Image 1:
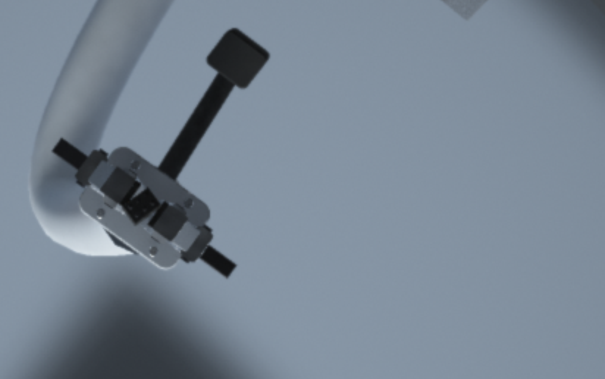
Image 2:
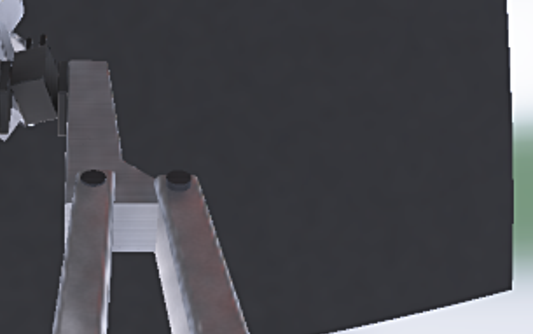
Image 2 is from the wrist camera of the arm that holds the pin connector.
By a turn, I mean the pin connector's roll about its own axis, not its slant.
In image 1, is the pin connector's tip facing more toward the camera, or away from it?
toward
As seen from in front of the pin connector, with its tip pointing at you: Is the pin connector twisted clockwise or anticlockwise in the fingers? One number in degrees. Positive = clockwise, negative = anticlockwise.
17
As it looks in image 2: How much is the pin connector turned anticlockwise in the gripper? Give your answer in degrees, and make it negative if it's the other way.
17
